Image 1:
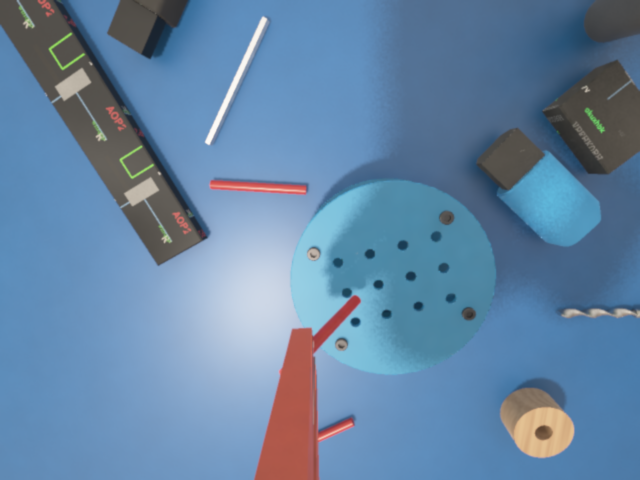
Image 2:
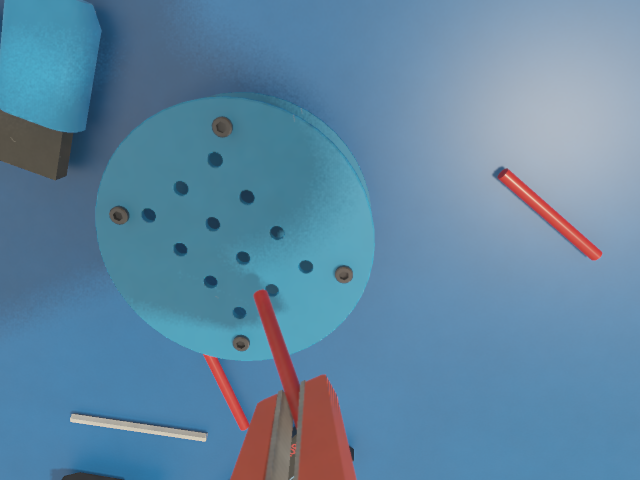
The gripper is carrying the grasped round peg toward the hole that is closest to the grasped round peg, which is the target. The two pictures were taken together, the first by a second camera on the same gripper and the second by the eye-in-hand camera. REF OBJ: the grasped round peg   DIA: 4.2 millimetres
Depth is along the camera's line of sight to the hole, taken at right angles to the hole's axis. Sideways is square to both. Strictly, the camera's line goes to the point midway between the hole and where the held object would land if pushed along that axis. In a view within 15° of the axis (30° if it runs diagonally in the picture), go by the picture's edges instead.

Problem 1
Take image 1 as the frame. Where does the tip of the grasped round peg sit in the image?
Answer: [356, 299]
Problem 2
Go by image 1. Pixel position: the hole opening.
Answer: [347, 293]
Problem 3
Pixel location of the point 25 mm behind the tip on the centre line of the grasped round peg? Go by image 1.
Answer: [320, 337]
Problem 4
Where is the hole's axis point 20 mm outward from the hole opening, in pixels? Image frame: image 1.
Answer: [347, 313]
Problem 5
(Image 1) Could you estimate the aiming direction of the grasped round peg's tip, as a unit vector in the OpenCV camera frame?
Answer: [0.56, -0.37, 0.74]
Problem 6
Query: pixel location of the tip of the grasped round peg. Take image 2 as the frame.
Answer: [260, 294]
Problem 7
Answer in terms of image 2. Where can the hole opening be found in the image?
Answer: [271, 290]
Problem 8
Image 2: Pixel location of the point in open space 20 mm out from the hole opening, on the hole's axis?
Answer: [259, 325]
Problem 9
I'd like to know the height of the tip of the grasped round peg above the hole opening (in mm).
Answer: 8 mm
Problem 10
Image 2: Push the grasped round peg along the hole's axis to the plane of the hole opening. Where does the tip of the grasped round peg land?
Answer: [265, 281]
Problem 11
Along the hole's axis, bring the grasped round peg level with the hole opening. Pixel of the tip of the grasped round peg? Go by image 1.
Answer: [355, 291]
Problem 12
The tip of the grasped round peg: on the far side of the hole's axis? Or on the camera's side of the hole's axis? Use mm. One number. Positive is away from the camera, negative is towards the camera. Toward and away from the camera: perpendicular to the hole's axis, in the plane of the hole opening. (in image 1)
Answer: 0
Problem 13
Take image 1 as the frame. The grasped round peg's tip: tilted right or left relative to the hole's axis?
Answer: Right
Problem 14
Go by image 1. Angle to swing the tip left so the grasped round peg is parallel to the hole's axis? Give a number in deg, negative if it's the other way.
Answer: 33
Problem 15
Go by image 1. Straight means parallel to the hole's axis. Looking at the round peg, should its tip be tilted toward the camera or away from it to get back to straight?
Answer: away
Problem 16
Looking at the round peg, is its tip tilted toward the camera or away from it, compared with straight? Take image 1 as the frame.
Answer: toward
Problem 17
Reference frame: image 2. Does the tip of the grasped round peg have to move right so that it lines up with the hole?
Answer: Yes
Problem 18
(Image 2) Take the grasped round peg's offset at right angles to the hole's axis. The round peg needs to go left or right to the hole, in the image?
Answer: Right
